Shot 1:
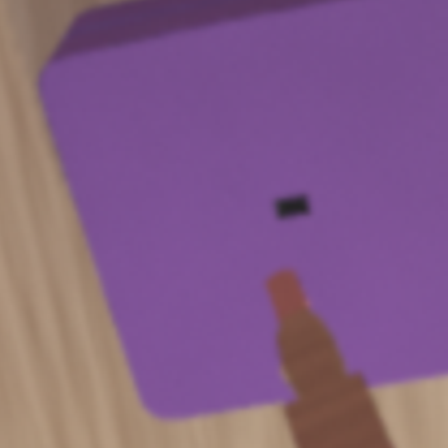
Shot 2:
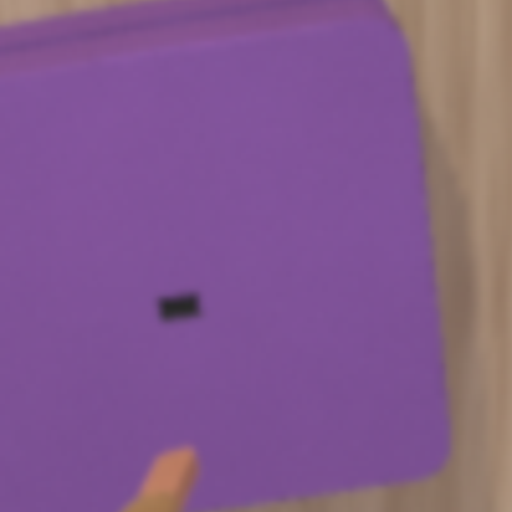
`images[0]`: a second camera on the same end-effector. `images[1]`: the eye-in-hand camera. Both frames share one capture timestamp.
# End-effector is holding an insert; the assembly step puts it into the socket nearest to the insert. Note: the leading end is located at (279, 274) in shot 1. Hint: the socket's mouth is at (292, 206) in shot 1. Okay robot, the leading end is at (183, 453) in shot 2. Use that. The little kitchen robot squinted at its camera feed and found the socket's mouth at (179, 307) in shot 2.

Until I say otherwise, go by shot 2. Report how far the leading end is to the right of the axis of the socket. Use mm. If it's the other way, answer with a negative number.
-1.2

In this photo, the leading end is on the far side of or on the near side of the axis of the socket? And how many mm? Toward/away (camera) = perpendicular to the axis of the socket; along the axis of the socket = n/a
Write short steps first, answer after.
Shot 2: leading end at (183, 453), socket at (179, 307)
Shot 1: leading end at (279, 274), socket at (292, 206)
Let g be the gap along the axis, d the offset away from shot 2's camera, and s the offset to the right in shot 2
s ≈ -1.2 mm
In shot 2 it looks 13.9 mm out along the axis: 0.43 g + 0.9 d + 0.01 s = 13.9
In shot 1 it looks 7.7 mm out along the axis: 0.44 g - 0.85 d + 0.29 s = 7.7
Solving: g = 25.0 mm, d = 3.5 mm
So: far side, 3.5 mm

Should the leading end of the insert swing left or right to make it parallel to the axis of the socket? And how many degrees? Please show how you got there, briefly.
Leading end at (183, 453)
10 mm back along its center line: (160, 503)
If it were straight, that would be at (189, 507)
The difference has a component of 27.9 px left
At about 11.01 px/mm, that's 27.9 / 11.01 = 2.5 mm
Its back end leans asin(2.5 / 10) = 14° that way, so its leading end points right
So: left, 14°

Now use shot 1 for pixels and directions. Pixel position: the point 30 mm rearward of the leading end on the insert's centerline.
(335, 422)

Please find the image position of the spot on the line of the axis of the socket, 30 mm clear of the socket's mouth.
(271, 323)

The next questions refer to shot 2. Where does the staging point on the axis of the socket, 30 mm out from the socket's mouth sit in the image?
(195, 445)

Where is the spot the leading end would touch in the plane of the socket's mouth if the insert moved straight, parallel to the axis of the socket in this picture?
(171, 337)

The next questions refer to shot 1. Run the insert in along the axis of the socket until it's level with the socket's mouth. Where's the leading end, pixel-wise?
(296, 181)

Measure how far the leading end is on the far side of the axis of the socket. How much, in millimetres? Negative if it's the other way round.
-3.6

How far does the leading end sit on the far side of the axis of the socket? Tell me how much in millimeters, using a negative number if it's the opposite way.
-3.6
